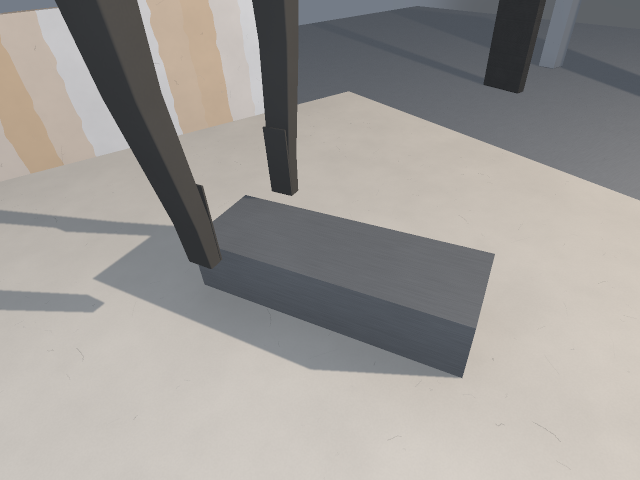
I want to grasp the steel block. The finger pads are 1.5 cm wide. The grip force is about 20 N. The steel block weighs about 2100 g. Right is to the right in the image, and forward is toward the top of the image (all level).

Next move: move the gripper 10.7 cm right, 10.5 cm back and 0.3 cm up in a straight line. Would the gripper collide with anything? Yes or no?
No
